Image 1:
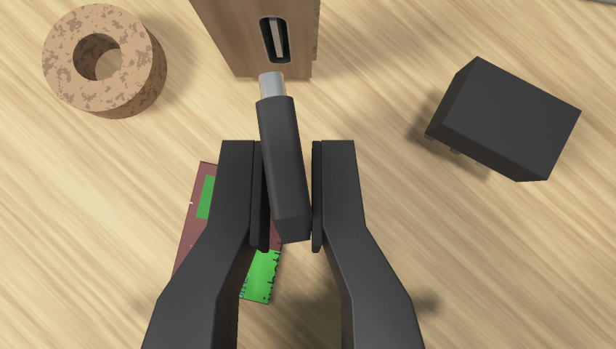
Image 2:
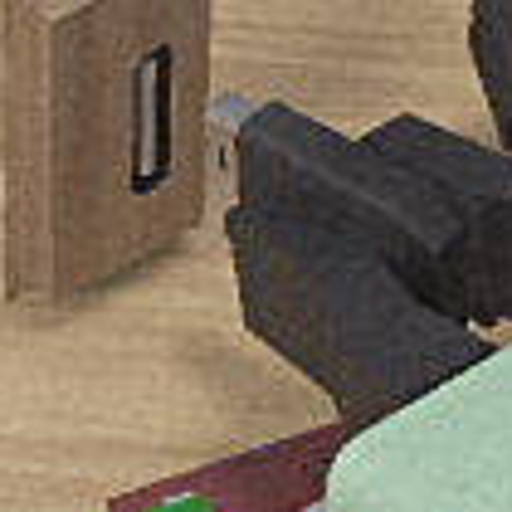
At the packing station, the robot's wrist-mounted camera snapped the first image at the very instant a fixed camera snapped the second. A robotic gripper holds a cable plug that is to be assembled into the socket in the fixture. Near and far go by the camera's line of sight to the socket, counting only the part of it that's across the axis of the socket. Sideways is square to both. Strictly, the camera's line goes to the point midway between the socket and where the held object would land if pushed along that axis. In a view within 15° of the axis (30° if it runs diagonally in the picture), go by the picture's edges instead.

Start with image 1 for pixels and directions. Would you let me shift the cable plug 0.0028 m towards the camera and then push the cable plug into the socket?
Not yet. That move goes the wrong way. Swing the cable plug's rear end 9° left and 7° away from the camera, pivoting on its leading end. Shift the cable plug 0.0028 m away from the camera. Then guide it straight in.

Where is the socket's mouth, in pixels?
(276, 43)

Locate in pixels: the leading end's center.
(275, 94)

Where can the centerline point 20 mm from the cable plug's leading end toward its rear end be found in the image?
(285, 159)

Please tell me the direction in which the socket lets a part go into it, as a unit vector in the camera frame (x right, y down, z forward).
[0.00, -1.00, 0.06]

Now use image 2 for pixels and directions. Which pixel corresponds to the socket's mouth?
(151, 121)

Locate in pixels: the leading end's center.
(222, 171)

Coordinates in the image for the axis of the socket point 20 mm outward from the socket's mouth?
(234, 195)

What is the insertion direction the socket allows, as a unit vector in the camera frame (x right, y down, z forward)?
[-0.54, -0.55, 0.64]

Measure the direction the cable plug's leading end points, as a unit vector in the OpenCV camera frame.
[-0.66, -0.40, 0.64]

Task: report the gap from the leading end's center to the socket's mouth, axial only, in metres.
0.0170

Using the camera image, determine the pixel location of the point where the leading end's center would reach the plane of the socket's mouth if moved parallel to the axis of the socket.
(152, 108)

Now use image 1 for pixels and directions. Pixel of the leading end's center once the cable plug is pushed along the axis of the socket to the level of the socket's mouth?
(275, 39)
